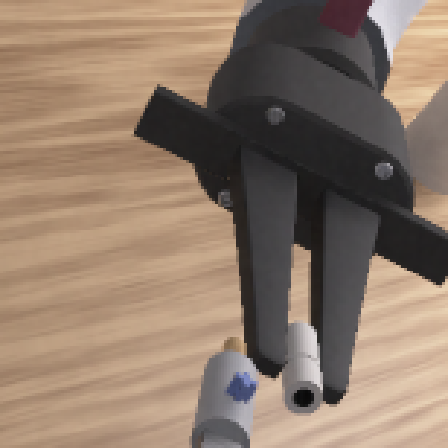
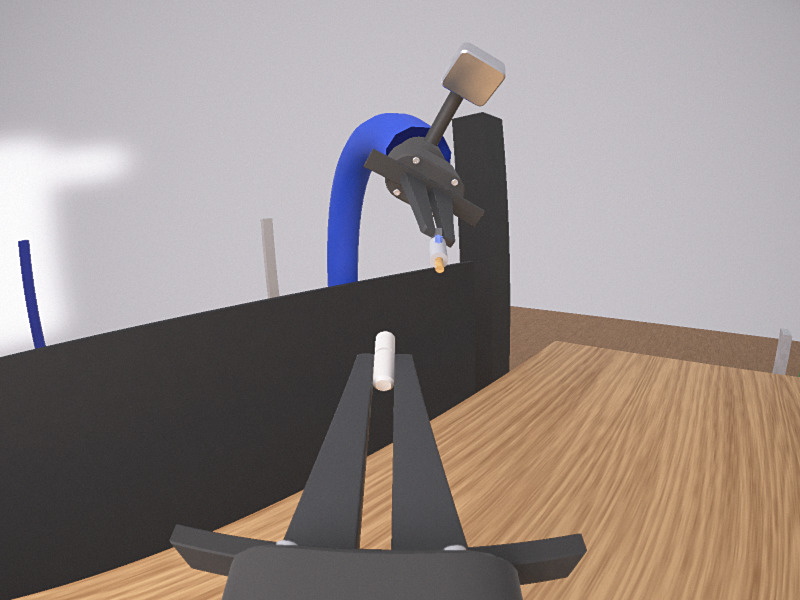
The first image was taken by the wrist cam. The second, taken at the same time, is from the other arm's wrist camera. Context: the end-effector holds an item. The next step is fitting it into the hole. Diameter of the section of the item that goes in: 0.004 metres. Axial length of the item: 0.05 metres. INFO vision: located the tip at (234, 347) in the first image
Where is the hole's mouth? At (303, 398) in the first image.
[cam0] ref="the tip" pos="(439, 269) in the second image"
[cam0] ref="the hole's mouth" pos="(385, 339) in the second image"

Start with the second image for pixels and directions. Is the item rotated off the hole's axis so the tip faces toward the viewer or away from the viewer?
toward
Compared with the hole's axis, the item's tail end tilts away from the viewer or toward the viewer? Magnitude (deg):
2° away
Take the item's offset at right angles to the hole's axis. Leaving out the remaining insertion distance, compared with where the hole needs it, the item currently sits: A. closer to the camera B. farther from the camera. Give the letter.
A
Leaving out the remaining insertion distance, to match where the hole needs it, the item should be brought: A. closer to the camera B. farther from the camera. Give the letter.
B
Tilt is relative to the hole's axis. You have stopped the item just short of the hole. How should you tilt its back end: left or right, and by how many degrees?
Left, 3°
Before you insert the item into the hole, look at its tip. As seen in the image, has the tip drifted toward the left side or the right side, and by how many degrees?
The left side, 3 degrees
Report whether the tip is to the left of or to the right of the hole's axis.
right
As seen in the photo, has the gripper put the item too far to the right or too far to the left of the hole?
It has put it too far to the right.
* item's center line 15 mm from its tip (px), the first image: (227, 392)
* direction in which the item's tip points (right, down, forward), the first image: [0.07, -0.45, 0.89]
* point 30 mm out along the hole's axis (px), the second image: (387, 300)
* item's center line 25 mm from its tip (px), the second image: (437, 247)
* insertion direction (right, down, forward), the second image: [0.00, 0.54, -0.84]
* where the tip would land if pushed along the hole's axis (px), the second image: (446, 303)
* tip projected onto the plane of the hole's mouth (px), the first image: (236, 275)
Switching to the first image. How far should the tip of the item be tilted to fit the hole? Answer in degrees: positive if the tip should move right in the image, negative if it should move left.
-3°
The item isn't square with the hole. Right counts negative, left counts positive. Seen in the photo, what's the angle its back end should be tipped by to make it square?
-3°
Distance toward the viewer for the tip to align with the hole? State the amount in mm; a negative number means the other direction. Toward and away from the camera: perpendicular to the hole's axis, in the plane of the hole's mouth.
-27.5
